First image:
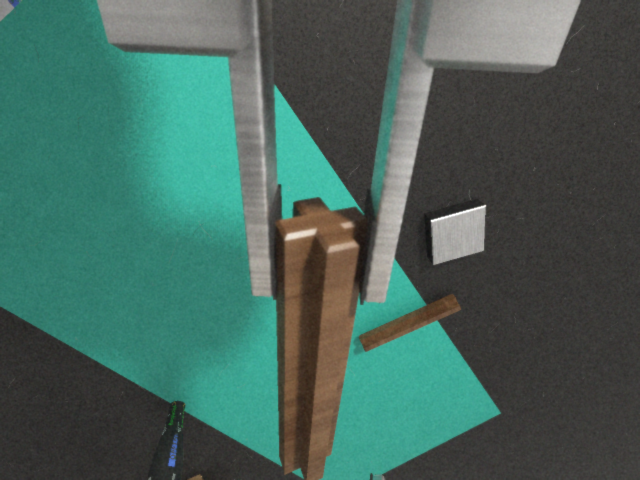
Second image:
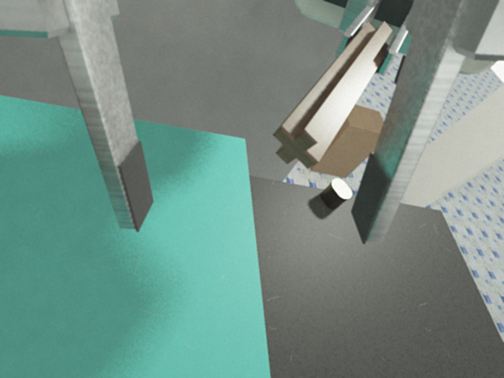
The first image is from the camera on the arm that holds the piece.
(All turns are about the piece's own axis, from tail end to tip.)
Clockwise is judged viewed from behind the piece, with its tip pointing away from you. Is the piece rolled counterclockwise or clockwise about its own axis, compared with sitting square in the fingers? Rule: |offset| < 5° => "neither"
Counterclockwise
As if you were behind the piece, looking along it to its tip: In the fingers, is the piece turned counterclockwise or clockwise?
Counterclockwise
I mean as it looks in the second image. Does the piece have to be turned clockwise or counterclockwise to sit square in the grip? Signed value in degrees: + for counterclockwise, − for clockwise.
25
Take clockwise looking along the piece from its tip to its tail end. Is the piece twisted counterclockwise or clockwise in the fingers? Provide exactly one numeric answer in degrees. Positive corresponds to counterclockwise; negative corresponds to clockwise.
-25
